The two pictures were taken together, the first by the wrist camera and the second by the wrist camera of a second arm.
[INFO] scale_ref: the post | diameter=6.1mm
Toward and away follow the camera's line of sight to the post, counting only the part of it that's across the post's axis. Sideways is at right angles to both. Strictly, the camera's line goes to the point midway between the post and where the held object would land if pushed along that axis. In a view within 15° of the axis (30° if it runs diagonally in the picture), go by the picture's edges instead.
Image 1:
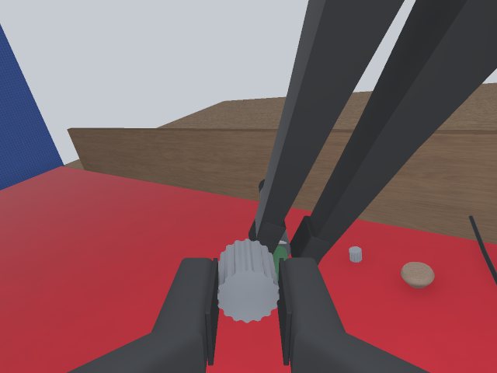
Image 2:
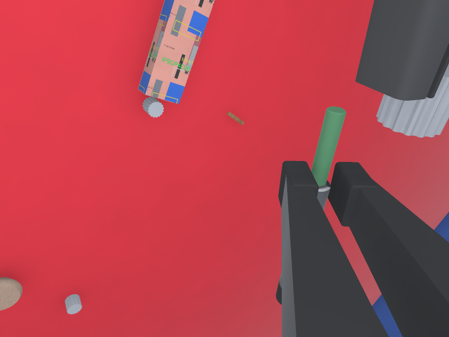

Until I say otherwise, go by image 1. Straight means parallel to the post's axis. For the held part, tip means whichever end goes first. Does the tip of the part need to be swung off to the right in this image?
Yes.
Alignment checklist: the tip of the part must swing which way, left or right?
right
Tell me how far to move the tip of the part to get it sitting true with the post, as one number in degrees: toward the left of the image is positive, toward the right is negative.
-1.7°
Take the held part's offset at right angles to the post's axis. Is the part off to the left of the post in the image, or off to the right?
It's off to the left.
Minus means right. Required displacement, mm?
-12.2 mm
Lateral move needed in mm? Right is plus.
12.2 mm
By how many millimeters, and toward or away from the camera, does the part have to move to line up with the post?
16.2 mm away from the camera.
